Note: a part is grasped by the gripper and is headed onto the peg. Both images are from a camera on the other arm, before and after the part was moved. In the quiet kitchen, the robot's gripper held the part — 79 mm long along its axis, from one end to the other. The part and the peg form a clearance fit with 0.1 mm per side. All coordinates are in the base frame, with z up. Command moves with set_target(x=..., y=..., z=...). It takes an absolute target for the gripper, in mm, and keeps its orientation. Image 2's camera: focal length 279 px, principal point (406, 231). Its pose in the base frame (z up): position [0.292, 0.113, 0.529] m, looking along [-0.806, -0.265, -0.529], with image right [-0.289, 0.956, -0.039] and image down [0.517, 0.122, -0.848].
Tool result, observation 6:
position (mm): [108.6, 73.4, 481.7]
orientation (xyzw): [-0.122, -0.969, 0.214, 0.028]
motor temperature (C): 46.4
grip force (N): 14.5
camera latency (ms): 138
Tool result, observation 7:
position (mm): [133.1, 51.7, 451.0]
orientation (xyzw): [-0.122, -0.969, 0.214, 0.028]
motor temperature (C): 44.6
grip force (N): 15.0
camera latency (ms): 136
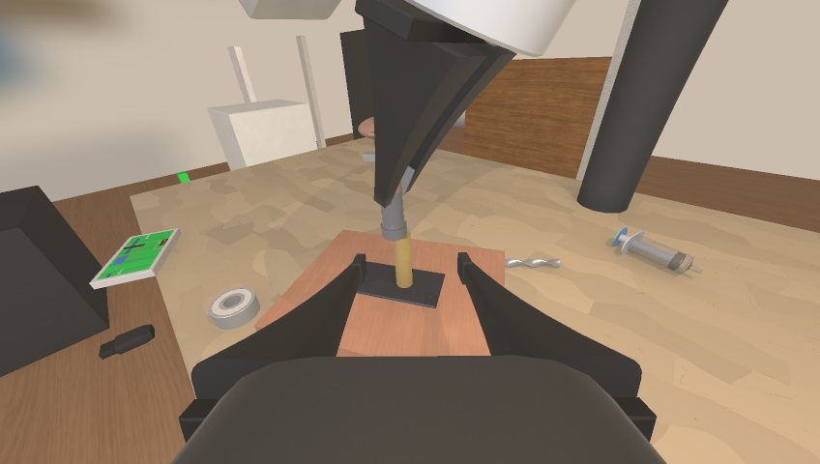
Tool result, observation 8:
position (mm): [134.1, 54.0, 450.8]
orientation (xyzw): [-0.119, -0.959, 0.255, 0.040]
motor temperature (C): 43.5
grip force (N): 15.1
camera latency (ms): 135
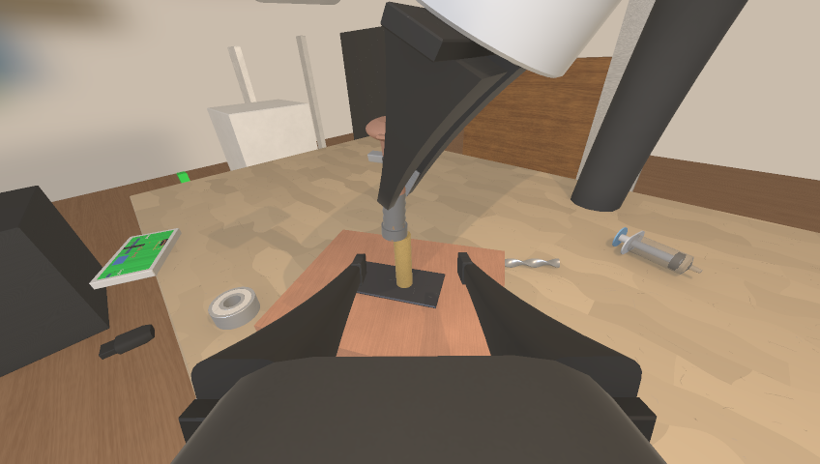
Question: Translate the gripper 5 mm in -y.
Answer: set_target(x=134.1, y=49.0, z=450.8)
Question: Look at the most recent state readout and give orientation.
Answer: [-0.119, -0.959, 0.255, 0.040]
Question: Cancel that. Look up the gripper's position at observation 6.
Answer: [108.6, 73.4, 481.7]
